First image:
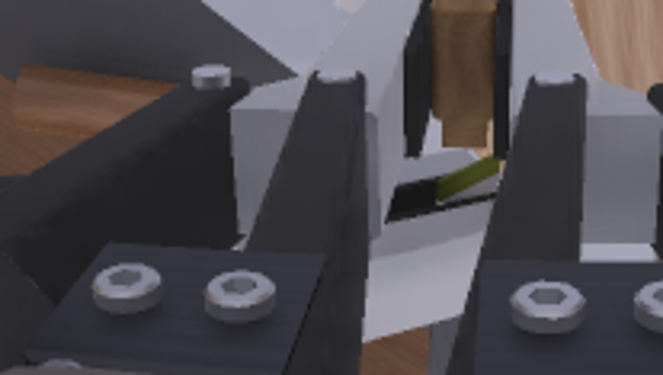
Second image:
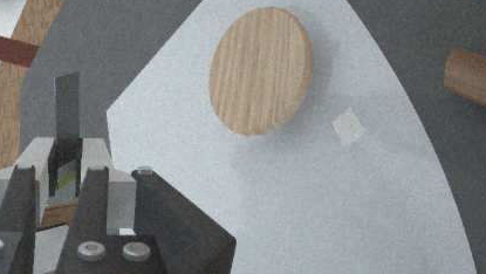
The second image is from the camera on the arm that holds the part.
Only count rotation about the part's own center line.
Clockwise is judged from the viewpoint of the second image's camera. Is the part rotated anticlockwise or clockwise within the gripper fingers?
Clockwise
